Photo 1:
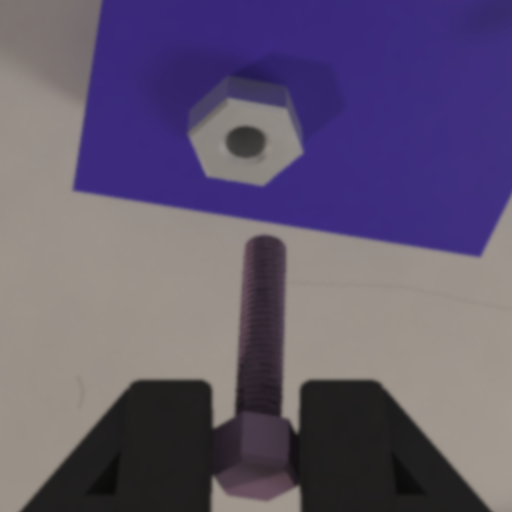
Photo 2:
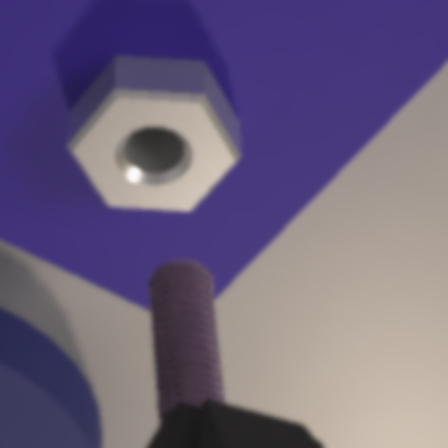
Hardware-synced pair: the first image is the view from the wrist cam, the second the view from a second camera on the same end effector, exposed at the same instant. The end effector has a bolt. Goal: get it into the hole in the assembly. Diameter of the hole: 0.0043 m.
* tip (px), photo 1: (265, 247)
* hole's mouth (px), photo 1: (245, 145)
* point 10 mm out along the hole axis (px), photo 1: (244, 212)
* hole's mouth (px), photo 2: (154, 155)
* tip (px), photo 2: (179, 279)
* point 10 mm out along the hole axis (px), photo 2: (152, 256)
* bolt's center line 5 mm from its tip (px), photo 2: (185, 343)
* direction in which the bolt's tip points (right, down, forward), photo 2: [-0.07, -0.66, 0.75]
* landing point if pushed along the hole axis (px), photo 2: (179, 140)
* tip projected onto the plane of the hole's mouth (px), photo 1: (264, 154)

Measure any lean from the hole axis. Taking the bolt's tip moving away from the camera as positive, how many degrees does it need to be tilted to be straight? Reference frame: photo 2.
4.0°

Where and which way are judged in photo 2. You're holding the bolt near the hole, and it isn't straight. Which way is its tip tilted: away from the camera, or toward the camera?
toward

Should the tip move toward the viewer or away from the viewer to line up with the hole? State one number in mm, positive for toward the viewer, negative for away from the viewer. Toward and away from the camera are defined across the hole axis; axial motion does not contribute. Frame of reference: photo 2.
-1

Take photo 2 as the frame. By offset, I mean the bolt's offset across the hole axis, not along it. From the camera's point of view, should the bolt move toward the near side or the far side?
Toward the far side.

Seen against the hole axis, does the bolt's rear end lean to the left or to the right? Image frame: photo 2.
right
